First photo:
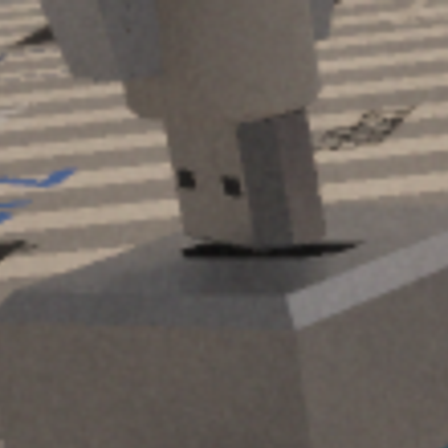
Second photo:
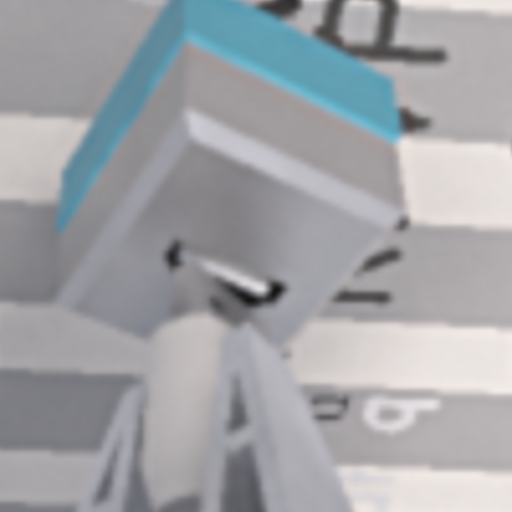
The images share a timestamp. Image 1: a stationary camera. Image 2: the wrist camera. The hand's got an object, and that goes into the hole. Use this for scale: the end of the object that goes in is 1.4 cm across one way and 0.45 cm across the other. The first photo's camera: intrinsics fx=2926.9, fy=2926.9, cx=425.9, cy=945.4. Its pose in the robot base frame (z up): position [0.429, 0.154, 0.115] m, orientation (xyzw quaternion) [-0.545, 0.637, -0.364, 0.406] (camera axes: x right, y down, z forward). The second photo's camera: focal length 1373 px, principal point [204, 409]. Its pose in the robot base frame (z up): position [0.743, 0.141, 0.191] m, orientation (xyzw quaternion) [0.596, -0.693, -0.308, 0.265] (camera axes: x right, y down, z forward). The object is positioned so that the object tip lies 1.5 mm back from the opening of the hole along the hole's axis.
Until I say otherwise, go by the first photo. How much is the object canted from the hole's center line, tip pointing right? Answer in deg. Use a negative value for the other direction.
+2

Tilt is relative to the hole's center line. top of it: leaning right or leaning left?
left

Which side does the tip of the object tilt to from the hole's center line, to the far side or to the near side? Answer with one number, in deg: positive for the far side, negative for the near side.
+2

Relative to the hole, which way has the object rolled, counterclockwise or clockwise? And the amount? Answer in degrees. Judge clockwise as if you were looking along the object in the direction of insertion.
Clockwise, 21°

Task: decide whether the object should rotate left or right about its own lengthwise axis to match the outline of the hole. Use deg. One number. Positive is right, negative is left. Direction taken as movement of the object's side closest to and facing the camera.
+21

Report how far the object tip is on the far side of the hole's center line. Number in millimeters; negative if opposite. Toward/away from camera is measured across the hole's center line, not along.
-2

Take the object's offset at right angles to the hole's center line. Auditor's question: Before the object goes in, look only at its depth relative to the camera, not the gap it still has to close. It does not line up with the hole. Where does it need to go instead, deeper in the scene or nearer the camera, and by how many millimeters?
Deeper in the scene, 2 mm
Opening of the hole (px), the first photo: [262, 250]
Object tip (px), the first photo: [247, 236]
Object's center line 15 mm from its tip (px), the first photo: [208, 16]
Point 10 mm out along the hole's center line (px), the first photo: [241, 106]
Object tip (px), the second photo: [217, 300]
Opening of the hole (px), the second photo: [222, 277]
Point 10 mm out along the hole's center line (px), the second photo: [223, 340]
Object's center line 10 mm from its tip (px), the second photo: [216, 367]
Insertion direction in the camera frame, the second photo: [0.00, -0.74, 0.67]
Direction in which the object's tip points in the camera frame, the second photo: [0.02, -0.77, 0.64]
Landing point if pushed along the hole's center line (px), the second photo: [217, 291]
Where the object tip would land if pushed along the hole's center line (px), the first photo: [250, 257]
